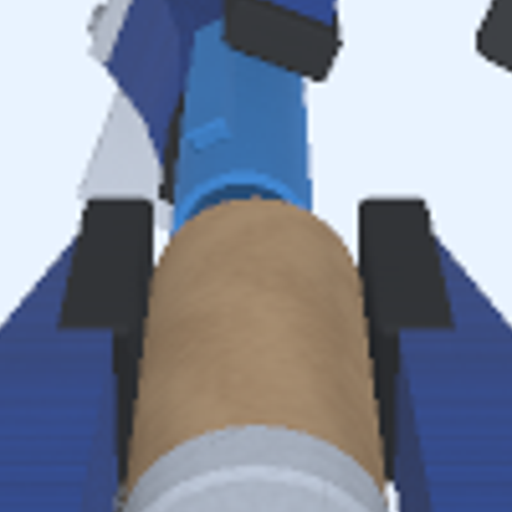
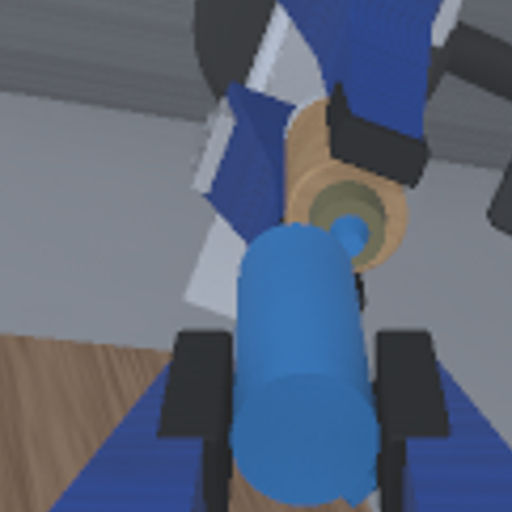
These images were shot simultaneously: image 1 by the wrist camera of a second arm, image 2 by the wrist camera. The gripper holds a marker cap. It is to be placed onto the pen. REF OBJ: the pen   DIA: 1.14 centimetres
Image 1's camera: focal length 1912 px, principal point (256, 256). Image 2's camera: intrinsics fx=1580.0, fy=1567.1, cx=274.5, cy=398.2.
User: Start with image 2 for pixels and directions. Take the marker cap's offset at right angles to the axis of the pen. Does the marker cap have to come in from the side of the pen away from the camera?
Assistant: No

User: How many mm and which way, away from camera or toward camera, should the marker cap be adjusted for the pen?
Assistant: 2.1 mm away from the camera.

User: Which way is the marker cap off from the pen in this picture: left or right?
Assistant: left

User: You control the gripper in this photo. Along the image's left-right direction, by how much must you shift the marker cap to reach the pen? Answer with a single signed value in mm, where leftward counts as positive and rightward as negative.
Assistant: -7.6 mm

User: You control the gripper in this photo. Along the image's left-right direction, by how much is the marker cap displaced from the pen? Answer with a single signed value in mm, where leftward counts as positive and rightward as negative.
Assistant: +7.6 mm
